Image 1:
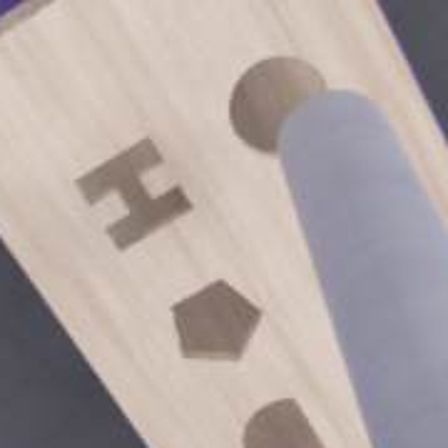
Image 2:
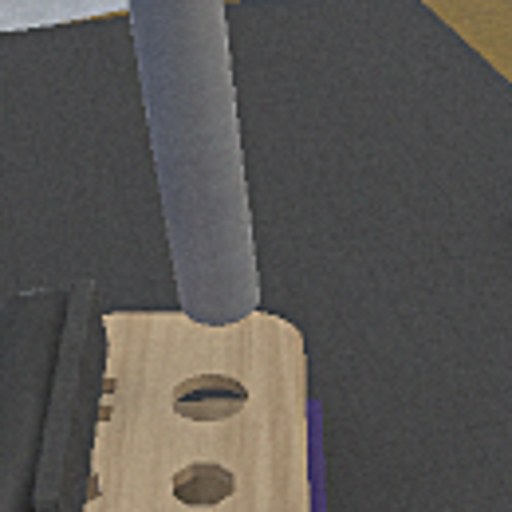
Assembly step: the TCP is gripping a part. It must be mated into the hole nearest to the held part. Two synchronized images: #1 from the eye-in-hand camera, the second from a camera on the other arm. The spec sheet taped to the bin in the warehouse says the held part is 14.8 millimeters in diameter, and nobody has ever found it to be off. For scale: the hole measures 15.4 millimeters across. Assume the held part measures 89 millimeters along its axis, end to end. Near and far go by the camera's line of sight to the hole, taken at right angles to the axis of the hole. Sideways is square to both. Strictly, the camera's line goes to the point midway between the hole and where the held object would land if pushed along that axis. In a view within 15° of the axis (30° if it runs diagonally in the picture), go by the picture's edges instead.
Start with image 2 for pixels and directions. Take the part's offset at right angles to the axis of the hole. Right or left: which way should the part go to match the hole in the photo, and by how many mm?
Left, 4 mm

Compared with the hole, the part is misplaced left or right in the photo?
Right

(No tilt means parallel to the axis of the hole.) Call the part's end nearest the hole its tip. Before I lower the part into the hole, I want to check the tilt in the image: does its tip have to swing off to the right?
No

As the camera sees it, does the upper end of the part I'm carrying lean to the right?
No

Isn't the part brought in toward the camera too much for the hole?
Yes

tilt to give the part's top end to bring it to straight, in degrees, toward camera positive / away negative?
-6.9°

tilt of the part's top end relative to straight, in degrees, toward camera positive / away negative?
+6.9°
